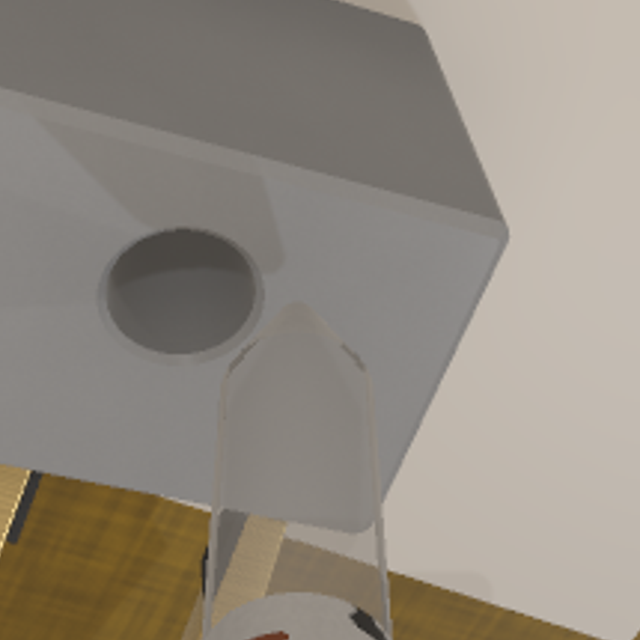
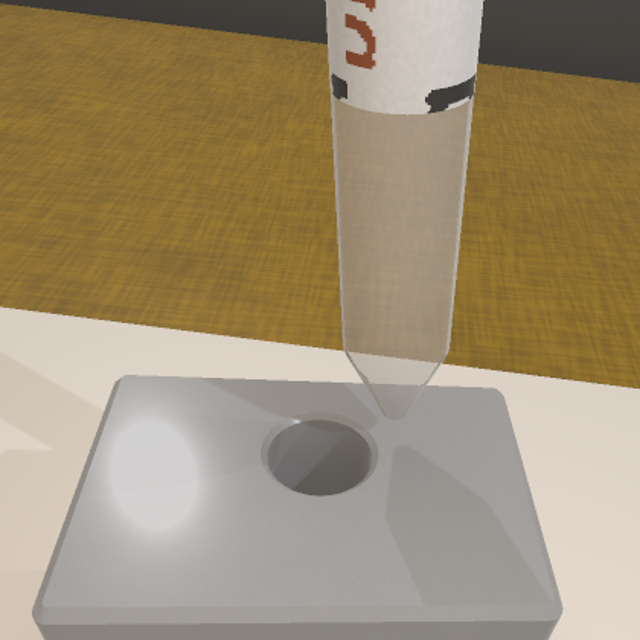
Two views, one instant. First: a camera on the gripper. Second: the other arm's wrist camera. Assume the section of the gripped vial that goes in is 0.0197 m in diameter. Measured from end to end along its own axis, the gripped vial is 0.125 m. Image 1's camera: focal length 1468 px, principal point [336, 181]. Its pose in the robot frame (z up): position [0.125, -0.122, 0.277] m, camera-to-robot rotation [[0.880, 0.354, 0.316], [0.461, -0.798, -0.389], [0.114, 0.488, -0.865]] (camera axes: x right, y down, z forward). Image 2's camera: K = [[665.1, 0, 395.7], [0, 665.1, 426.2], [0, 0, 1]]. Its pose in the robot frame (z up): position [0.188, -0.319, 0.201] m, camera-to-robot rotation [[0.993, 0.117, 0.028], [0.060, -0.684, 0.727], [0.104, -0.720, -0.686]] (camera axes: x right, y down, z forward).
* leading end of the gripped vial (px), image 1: [297, 316]
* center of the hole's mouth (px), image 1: [181, 298]
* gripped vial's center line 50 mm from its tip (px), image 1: [297, 578]
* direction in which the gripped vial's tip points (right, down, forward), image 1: [-0.02, -0.49, 0.87]
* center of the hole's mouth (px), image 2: [320, 451]
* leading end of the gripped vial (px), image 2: [394, 411]
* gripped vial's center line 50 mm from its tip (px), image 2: [400, 172]
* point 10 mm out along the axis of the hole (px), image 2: [321, 415]
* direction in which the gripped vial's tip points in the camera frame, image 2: [-0.02, 0.70, 0.71]
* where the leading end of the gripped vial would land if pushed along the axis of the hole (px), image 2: [391, 434]
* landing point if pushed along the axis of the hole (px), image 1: [292, 290]
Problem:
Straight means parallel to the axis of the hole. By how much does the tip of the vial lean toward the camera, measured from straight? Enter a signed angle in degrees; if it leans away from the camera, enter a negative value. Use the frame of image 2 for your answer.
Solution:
-2°
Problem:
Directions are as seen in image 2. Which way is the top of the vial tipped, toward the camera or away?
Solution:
toward
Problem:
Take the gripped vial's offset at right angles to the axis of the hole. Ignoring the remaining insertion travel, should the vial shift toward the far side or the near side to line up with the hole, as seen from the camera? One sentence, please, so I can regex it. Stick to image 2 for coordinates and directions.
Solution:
It should shift toward the near side.
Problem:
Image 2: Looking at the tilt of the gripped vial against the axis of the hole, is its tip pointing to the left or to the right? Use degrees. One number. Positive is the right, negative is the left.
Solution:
5
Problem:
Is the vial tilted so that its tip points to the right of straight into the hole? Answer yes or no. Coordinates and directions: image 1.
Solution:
yes
